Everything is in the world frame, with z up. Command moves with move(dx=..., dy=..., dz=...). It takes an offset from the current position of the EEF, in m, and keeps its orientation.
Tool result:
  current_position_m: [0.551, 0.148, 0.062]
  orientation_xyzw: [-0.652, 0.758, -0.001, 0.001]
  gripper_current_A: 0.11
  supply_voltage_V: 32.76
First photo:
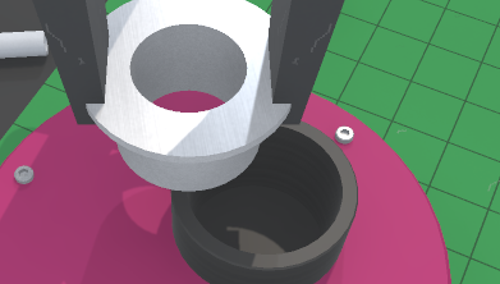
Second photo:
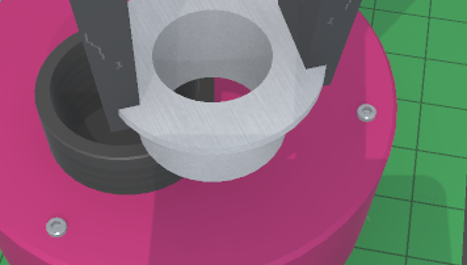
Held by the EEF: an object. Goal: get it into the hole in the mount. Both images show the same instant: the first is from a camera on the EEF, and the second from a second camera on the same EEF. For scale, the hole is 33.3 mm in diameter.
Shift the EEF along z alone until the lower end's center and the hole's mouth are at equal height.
move(dx=0.000, dy=0.000, dz=0.000)
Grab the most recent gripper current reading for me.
0.11 A
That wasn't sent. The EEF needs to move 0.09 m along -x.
move(dx=-0.090, dy=0.000, dz=0.000)
